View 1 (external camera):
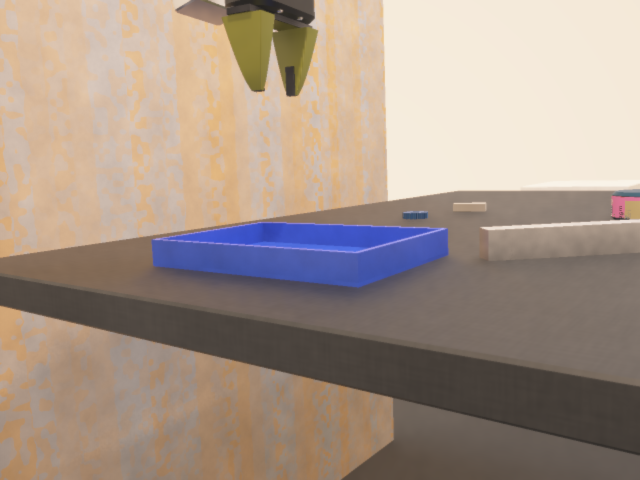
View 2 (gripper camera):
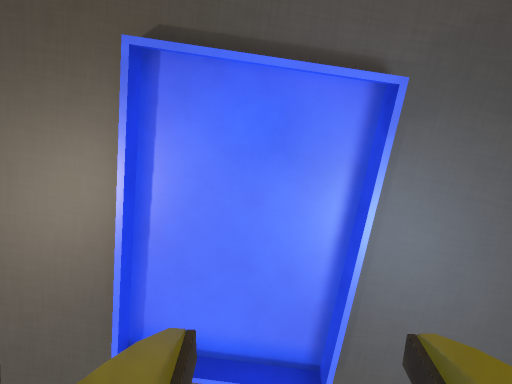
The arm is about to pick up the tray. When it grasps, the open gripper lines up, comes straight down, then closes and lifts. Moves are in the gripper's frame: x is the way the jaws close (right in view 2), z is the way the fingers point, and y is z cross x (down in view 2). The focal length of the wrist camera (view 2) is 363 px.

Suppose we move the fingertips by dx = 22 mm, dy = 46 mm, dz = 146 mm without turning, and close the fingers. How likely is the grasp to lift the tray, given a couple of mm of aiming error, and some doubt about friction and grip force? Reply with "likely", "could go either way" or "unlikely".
unlikely
